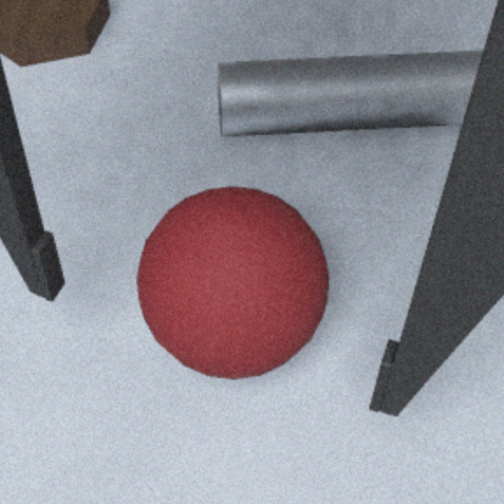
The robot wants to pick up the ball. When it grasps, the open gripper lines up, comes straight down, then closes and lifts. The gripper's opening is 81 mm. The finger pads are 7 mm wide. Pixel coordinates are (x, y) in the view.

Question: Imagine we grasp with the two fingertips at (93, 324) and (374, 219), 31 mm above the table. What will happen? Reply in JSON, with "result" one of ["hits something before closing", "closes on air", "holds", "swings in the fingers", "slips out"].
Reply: {"result": "holds"}
